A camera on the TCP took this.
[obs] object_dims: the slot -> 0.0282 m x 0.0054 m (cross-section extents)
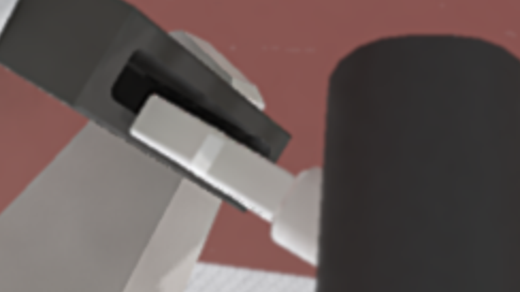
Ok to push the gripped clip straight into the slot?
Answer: No. Move the gripped clip 0.2 cm toward the top of the picture and 0.1 cm toward the viewer. Then slide it straight in.
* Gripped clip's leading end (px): (204, 155)
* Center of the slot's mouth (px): (199, 124)
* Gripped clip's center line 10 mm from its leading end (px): (281, 200)
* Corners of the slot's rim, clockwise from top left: (138, 43), (274, 148), (248, 190), (105, 95)
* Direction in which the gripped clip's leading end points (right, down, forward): [-0.80, -0.47, 0.37]
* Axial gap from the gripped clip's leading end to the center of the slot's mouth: 0.2 cm
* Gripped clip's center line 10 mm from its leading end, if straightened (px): (281, 200)
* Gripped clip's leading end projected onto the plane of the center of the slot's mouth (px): (191, 147)
